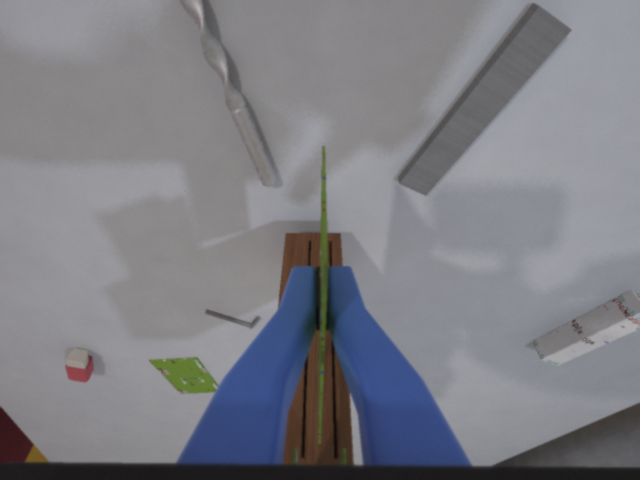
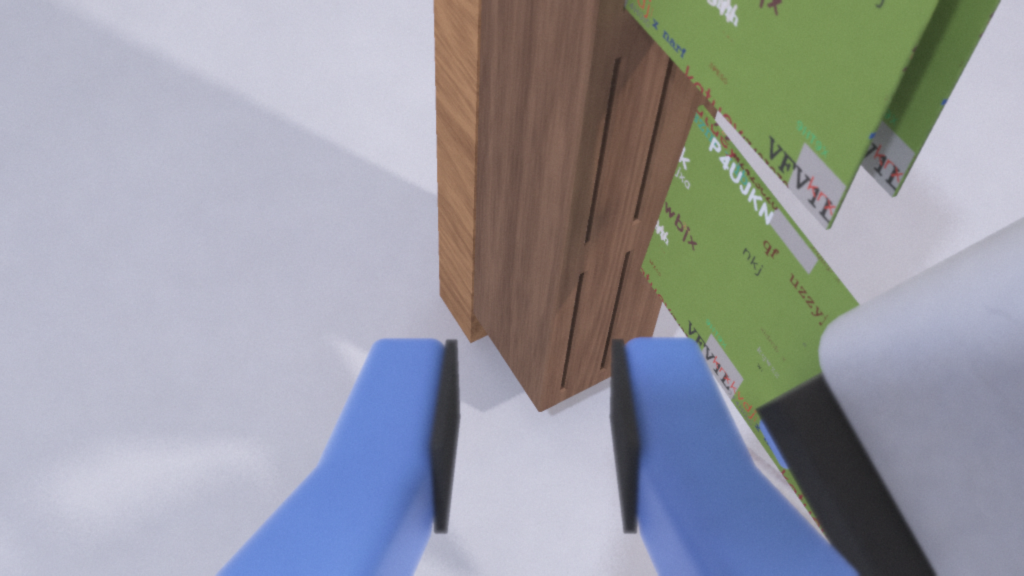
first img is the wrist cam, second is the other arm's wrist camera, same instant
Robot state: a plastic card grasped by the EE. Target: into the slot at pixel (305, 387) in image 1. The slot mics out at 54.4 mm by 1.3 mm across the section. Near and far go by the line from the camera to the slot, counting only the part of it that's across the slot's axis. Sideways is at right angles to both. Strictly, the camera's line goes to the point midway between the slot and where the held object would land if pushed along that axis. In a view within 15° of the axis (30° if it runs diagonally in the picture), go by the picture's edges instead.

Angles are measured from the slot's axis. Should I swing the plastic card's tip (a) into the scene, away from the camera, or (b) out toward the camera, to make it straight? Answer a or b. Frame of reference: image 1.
a
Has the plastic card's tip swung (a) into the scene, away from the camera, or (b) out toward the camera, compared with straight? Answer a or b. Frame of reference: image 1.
b
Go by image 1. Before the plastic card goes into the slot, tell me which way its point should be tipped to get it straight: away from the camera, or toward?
Away
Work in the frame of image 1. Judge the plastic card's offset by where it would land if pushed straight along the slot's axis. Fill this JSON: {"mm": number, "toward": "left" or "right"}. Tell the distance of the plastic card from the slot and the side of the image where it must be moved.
{"mm": 6, "toward": "left"}
